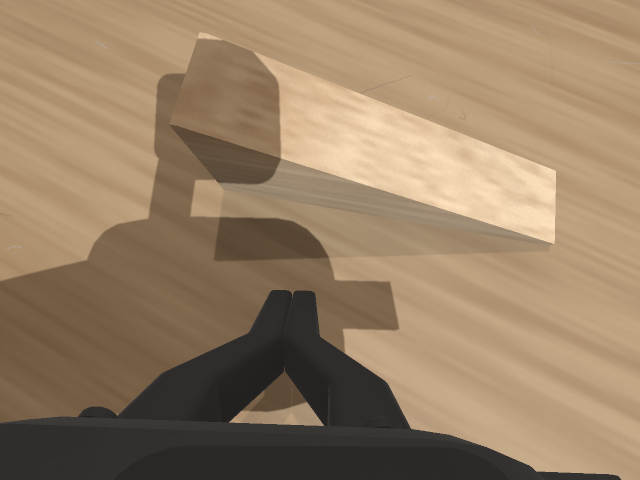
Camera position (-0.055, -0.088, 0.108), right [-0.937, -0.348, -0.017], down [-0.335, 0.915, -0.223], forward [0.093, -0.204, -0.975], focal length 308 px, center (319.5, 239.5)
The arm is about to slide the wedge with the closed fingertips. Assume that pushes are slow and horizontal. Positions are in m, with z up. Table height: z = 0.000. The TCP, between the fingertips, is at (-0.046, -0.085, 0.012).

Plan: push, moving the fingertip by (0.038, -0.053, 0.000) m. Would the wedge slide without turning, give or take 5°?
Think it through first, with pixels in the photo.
The push goes from (292, 309) to (248, 127).
In the photo, it goes mostly up.
The center of mass is at (343, 156).
The push's line passes left of the center of mass.
Pushing up, left of the center of mass, turns it clockwise.
Answer: No.
